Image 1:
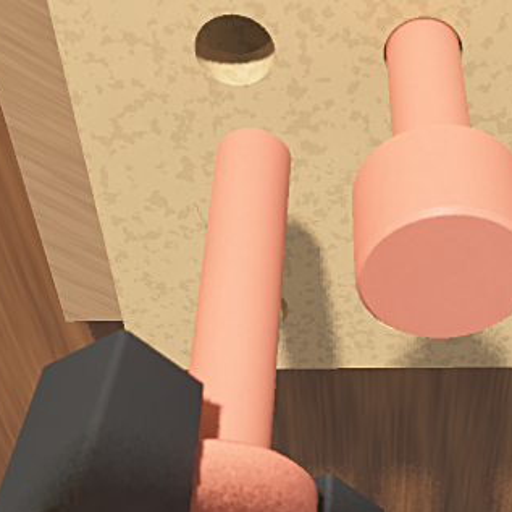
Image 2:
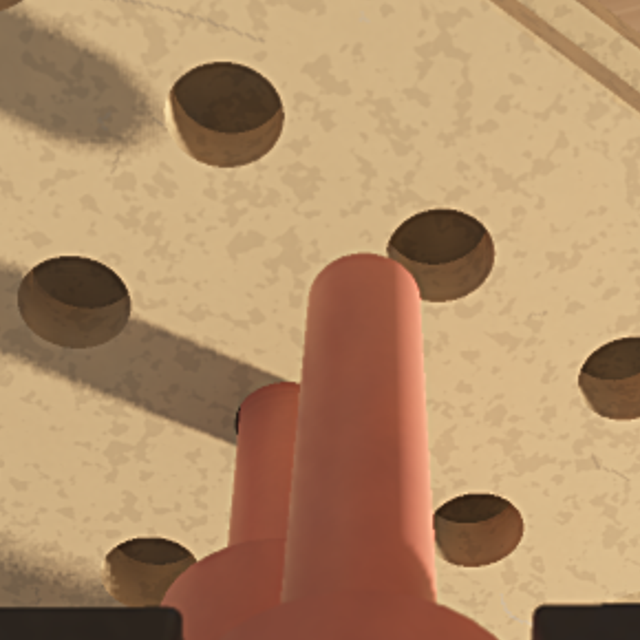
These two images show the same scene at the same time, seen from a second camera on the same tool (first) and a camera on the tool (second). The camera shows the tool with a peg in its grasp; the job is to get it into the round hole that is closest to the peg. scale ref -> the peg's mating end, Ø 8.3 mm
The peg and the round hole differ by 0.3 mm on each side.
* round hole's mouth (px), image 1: (235, 50)
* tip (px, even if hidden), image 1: (254, 150)
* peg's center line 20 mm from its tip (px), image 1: (241, 289)
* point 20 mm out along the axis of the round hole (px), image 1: (227, 170)
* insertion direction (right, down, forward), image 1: [-0.05, -0.81, 0.58]
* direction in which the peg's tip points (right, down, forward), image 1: [0.00, -0.85, 0.53]
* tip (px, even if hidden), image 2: (364, 294)
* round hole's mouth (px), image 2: (440, 256)
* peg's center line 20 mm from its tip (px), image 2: (361, 449)
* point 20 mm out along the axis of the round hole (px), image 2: (458, 407)
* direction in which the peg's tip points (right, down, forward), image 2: [-0.07, -0.42, 0.90]
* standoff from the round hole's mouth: 9.0 mm
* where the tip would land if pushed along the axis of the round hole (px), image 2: (362, 233)
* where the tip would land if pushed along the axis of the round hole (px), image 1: (256, 99)
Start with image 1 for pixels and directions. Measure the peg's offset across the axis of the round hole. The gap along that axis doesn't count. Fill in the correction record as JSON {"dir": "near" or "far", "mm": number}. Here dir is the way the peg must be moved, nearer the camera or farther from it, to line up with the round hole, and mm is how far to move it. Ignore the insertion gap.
{"dir": "near", "mm": 6.1}
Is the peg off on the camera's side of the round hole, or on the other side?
the other side
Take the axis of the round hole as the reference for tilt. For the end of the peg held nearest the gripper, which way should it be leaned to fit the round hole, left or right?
right
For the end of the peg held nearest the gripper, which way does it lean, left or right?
left
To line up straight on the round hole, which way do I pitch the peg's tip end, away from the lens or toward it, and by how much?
Away from the lens, 4.0°
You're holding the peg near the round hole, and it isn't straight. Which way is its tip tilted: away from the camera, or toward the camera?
toward
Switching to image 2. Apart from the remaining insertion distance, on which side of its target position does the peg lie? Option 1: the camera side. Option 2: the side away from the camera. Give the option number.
1
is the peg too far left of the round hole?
yes
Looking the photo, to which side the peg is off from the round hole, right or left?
Left
